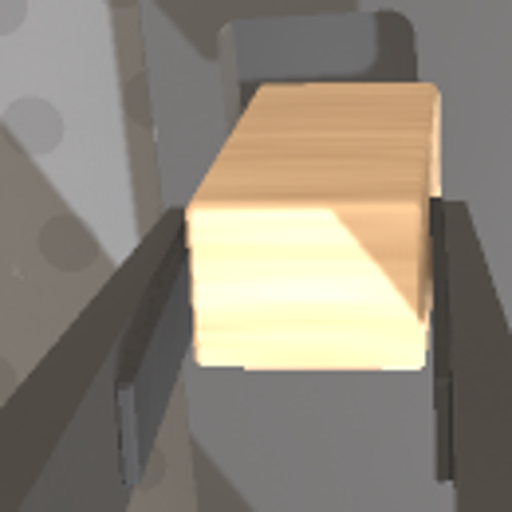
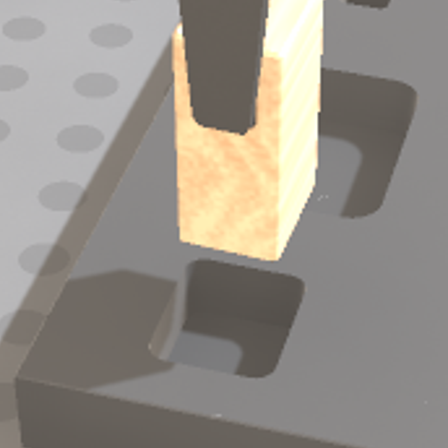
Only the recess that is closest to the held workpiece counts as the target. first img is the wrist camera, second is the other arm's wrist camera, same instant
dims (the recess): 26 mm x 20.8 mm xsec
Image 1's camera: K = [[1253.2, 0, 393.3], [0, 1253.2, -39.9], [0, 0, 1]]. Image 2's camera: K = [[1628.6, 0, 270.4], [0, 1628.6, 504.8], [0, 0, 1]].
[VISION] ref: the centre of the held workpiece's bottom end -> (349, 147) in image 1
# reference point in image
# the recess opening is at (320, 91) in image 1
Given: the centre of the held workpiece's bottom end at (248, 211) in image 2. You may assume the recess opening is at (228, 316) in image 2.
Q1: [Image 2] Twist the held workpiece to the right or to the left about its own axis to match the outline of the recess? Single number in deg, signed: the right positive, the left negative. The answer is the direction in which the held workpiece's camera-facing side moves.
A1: 3
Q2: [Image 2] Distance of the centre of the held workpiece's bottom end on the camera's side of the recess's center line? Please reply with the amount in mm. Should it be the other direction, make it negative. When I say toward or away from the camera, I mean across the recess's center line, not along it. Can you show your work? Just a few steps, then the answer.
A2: Image 2: tip at (248, 211), recess at (228, 316)
Image 1: tip at (349, 147), recess at (320, 91)
Let g be the gap along the axis, d the offset away from image 2's camera, and s the offset to the right in image 2
s ≈ 2.8 mm
In image 2 it looks 16.3 mm out along the axis: 0.75 g + 0.66 d = 16.3
In image 1 it looks 5.1 mm out along the axis: 0.32 g - 0.58 d + 0.75 s = 5.1
Solving: g = 17.7 mm, d = 4.6 mm
Answer: -4.6
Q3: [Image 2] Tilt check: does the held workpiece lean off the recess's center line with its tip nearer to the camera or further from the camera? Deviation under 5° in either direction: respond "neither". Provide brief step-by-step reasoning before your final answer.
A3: If it were straight, the held workpiece would be seen about 52° from end-on
It's seen about 51° from end-on
Its rear end leans 52 - 51 = 1° nearer to the camera, so its tip points further from the camera
Answer: neither
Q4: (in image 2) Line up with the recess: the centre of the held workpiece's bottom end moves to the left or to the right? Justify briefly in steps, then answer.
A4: Tip at (248, 211), recess at (228, 316)
Gap along the axis ≈ 17.7 mm
Pushed straight in, it lands at (246, 298)
Its miss has a component of 17.3 px to the right
Scale that way ≈ 6.13 px/mm
Offset = 17.3 / 6.13 = 2.8 mm
Answer: Left
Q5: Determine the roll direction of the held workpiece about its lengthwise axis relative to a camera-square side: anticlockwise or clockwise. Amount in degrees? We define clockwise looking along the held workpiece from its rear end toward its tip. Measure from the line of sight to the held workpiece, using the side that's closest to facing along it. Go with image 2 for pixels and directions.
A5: 18° clockwise
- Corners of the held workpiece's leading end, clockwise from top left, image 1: (262, 86), (433, 86), (436, 207), (268, 206)
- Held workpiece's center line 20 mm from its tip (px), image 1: (328, 214)
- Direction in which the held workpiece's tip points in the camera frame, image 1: [0.07, -0.20, 0.98]
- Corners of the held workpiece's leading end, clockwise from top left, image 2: (223, 164), (312, 183), (274, 261), (182, 241)
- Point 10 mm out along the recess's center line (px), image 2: (229, 268)
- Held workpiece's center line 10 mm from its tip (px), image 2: (248, 159)
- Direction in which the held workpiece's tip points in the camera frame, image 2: [-0.02, 0.65, 0.76]
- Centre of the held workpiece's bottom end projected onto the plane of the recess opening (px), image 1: (360, 100)
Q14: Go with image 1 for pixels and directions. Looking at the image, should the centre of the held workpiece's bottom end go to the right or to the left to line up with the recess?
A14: Left
